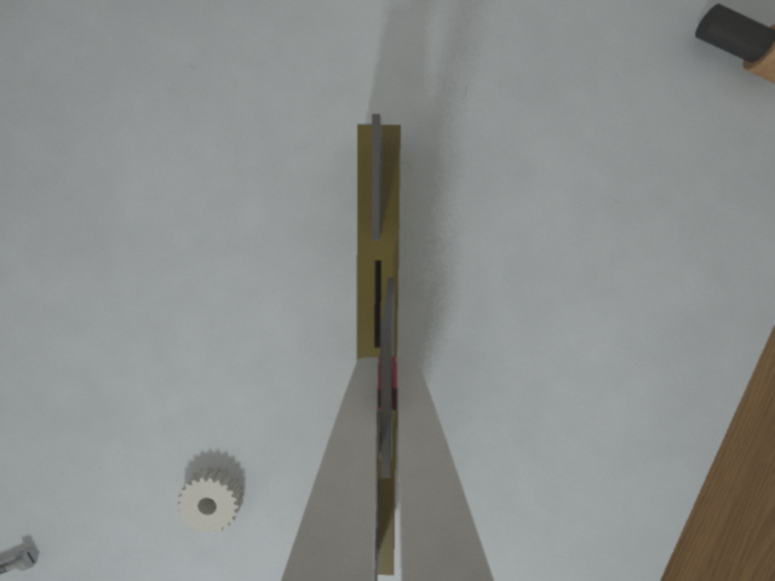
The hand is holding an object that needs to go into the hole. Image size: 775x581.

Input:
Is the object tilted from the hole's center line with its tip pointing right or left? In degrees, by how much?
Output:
1° right
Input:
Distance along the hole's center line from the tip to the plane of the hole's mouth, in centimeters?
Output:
Unclear from nearly end-on: roughly 0.00 to 1.90 cm. A look from the side would settle it.
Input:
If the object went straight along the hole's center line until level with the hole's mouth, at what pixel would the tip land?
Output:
[391, 318]
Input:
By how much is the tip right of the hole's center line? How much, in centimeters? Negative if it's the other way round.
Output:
0.62
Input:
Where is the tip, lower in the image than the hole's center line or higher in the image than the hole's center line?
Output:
Lower
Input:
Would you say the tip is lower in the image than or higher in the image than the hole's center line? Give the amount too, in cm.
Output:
0.64 cm lower
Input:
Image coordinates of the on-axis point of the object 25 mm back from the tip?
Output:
[390, 336]
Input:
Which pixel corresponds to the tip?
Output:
[391, 322]
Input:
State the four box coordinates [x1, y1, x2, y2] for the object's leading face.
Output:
[388, 276, 394, 365]
